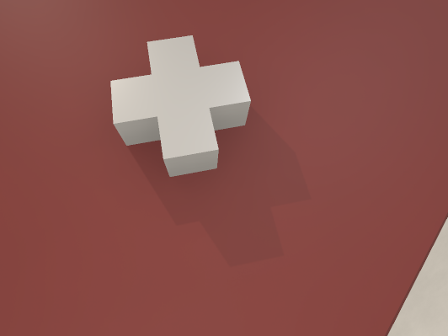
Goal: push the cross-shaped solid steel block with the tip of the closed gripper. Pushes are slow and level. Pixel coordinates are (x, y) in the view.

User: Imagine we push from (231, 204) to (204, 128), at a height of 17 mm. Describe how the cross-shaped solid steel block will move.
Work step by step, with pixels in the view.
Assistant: In the view, it goes mostly up.
The center of mass is at (181, 104).
The push's line passes right of the center of mass.
Pushing up, right of the center of mass, turns it counterclockwise.
Answer: It slides, and turns counterclockwise by about 10° (seen from above).
